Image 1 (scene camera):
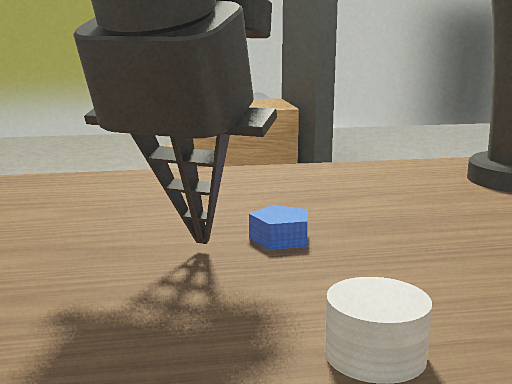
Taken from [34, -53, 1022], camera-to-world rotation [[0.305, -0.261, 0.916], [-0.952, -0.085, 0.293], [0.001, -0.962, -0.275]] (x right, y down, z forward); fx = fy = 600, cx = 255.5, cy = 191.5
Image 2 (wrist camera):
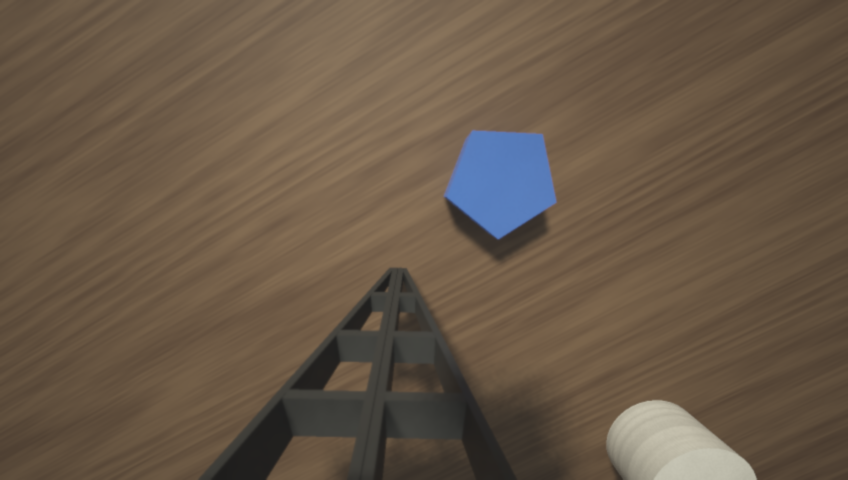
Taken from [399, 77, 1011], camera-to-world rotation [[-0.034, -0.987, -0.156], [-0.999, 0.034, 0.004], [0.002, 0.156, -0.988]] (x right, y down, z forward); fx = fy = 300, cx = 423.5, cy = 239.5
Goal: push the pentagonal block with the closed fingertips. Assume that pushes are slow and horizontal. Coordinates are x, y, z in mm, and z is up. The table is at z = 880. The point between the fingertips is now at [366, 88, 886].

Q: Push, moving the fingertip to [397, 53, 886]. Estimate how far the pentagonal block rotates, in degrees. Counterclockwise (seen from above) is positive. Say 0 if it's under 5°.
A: 0
